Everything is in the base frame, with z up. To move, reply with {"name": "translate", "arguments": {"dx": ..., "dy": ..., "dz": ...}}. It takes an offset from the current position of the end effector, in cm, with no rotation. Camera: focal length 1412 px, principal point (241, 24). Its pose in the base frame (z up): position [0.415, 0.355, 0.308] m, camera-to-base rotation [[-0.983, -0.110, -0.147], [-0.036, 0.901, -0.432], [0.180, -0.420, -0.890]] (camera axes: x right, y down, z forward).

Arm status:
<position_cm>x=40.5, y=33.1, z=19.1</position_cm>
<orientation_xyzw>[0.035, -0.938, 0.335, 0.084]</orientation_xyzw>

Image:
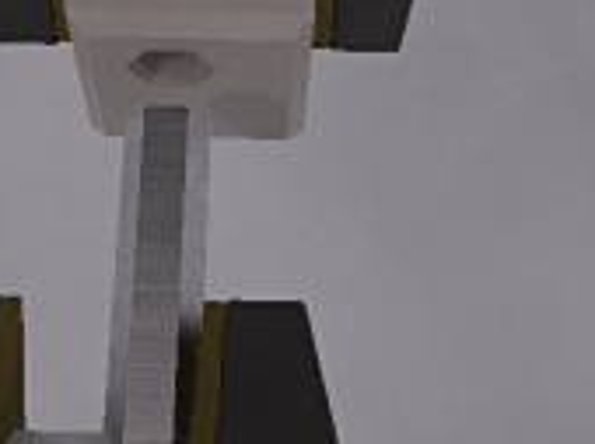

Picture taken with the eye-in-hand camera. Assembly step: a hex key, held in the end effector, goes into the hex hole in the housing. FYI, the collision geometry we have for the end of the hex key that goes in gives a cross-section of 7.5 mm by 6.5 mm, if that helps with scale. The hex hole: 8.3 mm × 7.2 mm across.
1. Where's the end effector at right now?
x=40.5, y=33.1, z=19.1
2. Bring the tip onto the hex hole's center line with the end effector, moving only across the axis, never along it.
{"name": "translate", "arguments": {"dx": 0.0, "dy": 0.0, "dz": 0.0}}
